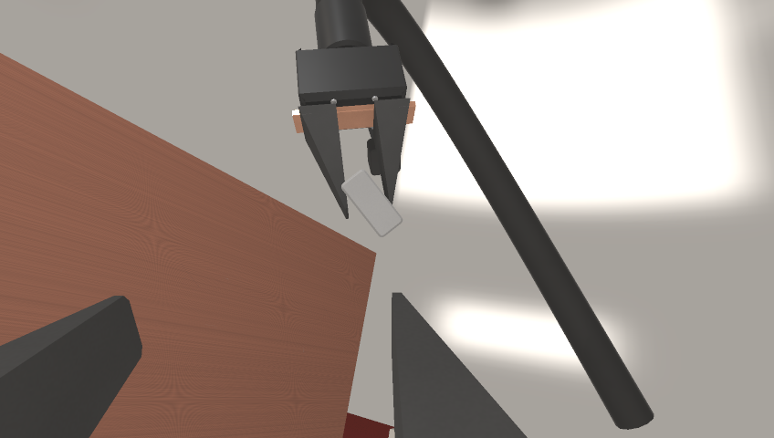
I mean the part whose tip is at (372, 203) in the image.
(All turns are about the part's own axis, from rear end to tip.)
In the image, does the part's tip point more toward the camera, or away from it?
Toward
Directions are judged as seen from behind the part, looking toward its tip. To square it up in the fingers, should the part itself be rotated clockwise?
No
